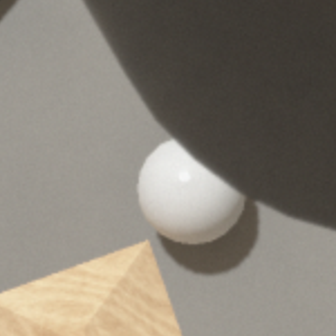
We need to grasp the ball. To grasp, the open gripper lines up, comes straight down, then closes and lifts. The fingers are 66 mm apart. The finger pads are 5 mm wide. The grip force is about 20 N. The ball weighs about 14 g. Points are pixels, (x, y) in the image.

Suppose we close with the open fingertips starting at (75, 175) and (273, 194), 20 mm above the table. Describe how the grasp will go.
It's held firmly, and lifts cleanly.
